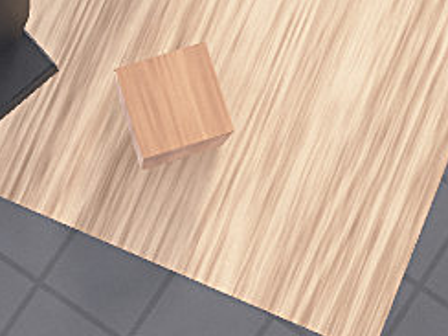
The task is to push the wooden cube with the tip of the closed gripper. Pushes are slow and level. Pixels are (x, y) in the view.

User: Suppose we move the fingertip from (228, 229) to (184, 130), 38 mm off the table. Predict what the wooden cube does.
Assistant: It slides along with almost no turn.
